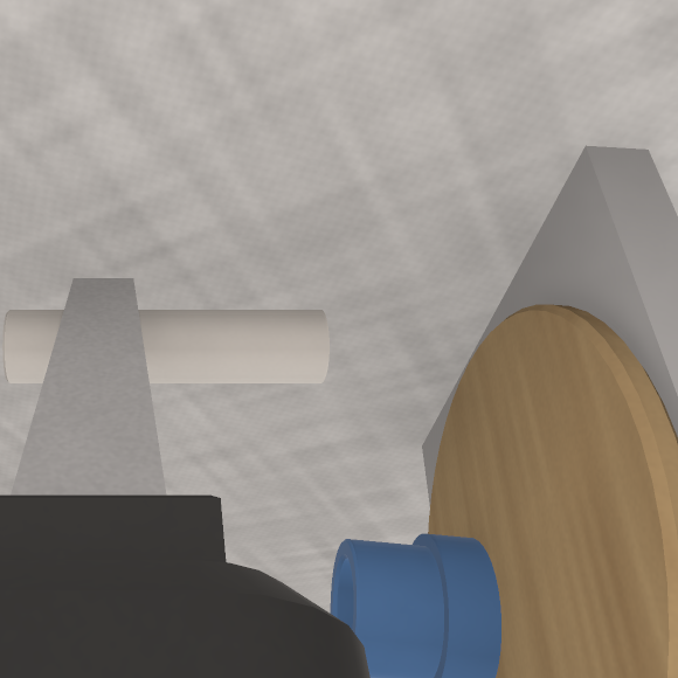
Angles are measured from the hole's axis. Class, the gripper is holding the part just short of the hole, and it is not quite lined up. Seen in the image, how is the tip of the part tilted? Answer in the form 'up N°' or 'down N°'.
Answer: up 5°
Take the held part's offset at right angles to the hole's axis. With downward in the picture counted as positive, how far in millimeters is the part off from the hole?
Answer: -41 mm
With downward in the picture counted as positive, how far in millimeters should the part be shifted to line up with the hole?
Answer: +41 mm
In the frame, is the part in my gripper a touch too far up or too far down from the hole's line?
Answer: up
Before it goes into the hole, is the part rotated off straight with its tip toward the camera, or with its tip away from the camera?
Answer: It's rotated with its tip away from the camera.
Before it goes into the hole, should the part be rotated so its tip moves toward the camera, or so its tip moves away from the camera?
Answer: It should be rotated so its tip moves toward the camera.
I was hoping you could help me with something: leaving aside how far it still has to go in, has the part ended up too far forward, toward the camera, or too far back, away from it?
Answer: forward
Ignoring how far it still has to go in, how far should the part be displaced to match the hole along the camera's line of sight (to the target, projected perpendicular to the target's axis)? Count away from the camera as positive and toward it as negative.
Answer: +10 mm
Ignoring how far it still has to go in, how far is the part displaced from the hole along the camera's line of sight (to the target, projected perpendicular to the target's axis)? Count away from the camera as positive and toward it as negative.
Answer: -10 mm
